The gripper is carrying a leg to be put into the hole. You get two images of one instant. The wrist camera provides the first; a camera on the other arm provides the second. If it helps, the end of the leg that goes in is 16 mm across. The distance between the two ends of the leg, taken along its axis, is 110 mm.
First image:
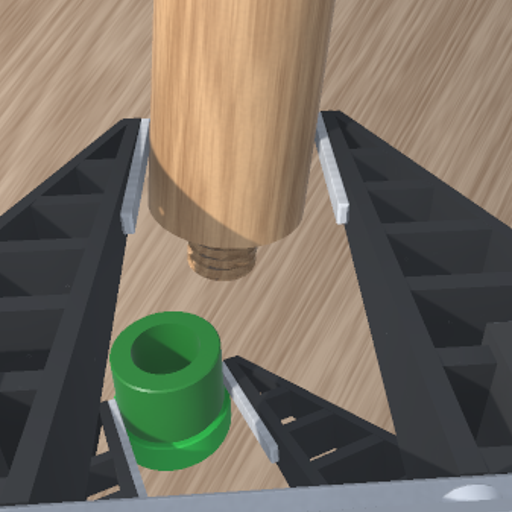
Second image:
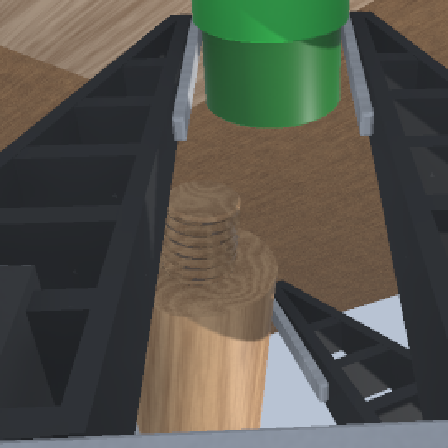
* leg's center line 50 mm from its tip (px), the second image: (191, 392)
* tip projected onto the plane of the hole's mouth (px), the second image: (197, 103)
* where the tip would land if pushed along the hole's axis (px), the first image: (225, 331)
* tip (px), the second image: (203, 198)
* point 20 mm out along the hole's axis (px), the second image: (274, 186)
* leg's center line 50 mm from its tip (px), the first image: (240, 48)
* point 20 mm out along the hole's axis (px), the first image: (157, 280)
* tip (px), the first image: (221, 260)

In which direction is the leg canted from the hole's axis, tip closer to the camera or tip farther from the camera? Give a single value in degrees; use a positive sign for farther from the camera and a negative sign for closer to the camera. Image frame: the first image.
1
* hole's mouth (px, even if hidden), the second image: (273, 98)
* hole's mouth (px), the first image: (165, 347)

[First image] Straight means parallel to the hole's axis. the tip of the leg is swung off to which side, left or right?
left
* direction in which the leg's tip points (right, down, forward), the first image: [-0.10, 0.87, 0.47]

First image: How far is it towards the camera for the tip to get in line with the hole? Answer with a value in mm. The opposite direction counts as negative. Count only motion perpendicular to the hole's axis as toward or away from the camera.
3

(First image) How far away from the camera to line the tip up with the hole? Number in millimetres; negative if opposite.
-3

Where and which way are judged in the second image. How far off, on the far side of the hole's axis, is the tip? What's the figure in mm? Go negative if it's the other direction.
0

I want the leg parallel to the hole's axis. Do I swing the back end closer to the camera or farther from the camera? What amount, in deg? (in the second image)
farther, 3 deg
